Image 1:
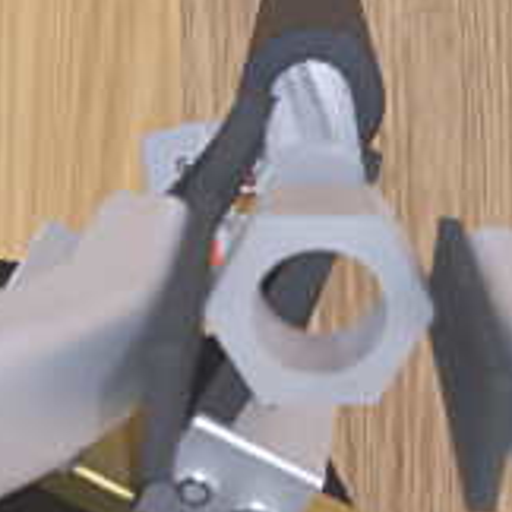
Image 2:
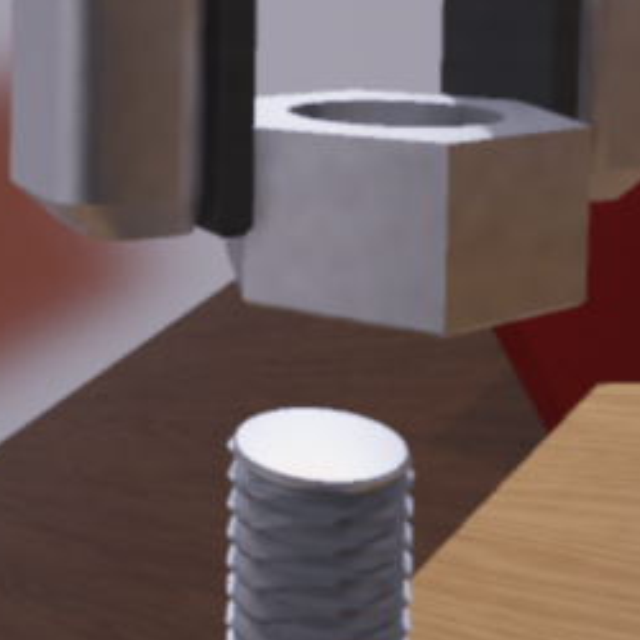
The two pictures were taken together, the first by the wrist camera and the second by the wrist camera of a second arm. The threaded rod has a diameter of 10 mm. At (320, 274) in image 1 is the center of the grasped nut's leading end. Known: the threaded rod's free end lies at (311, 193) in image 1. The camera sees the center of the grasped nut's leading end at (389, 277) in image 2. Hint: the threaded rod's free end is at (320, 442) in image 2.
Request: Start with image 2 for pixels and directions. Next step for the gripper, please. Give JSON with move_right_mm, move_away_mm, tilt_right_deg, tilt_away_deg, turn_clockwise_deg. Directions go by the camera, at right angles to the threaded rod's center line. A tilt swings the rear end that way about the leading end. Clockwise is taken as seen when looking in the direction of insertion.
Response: {"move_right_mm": -3.4, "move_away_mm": 2.7, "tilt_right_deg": 0, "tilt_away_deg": 2, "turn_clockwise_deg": 0}
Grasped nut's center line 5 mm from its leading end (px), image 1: (319, 296)
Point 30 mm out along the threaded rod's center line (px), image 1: (311, 313)
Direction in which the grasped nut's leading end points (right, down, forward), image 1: [0.16, -0.25, 0.96]
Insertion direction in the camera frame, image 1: [0.14, -0.23, 0.96]
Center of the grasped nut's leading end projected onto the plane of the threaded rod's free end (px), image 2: (385, 470)
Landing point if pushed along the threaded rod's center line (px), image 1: (319, 238)
